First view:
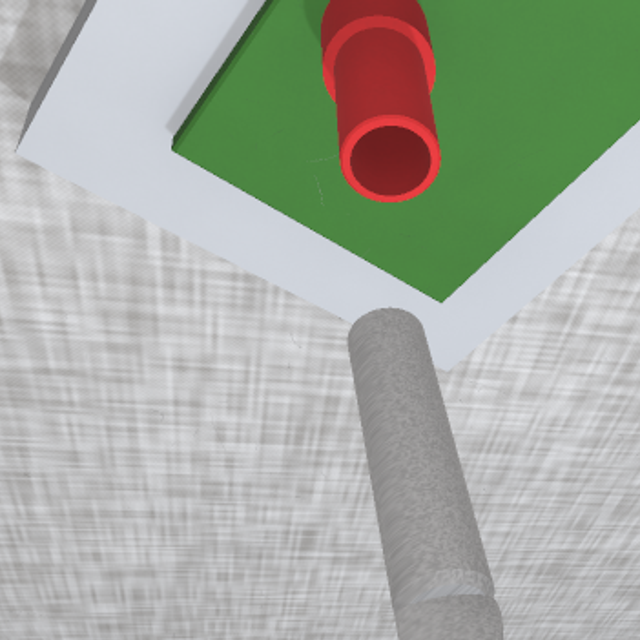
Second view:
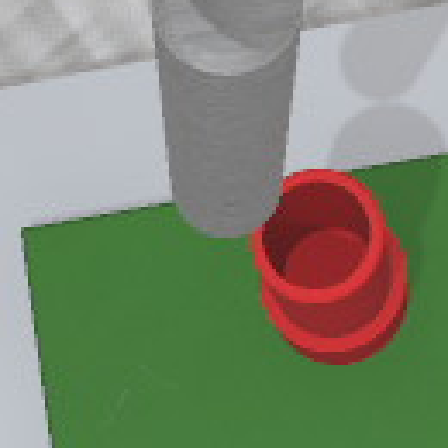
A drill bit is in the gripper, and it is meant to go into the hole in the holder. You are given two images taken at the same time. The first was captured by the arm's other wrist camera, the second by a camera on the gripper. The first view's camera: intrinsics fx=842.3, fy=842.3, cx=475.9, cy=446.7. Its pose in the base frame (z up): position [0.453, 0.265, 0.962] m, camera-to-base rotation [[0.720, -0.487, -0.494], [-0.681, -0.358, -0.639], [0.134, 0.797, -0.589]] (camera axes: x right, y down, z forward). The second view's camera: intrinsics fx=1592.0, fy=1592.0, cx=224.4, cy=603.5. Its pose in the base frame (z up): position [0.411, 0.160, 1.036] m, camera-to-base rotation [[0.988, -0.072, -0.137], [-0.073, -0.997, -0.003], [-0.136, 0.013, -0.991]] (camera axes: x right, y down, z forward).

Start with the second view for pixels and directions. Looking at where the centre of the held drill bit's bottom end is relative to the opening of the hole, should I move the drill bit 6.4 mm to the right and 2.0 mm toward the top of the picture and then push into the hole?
No. Tilt the drill bit's rear end 7.8° to the left and 2.5° toward the bottom of the picture, pivoting on its leading end. Then make that move, and push it straight in.
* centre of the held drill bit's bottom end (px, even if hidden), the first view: (385, 334)
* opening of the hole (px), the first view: (390, 162)
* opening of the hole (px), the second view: (316, 235)
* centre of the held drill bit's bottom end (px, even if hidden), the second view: (226, 186)
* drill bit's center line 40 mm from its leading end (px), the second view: (226, 31)
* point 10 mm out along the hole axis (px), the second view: (309, 216)
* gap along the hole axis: 33.0 mm
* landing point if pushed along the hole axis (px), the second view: (263, 253)
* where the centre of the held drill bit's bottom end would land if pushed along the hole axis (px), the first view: (371, 193)

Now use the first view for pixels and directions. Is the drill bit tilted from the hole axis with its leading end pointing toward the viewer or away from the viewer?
away

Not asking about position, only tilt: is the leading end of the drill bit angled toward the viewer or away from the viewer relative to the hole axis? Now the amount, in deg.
away, 6.9°
